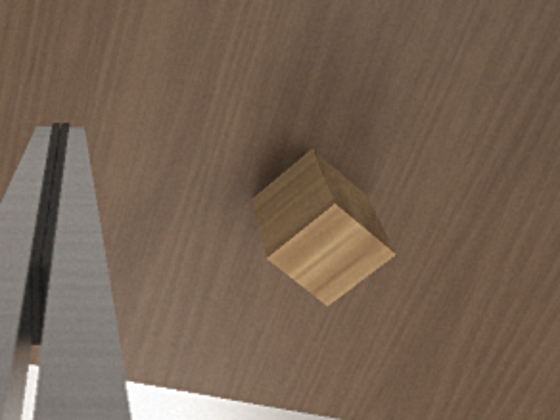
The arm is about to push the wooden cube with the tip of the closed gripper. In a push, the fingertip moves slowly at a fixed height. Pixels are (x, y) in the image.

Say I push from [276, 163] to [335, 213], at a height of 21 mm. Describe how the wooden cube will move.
It slides, and turns clockwise by about 35° (seen from above).
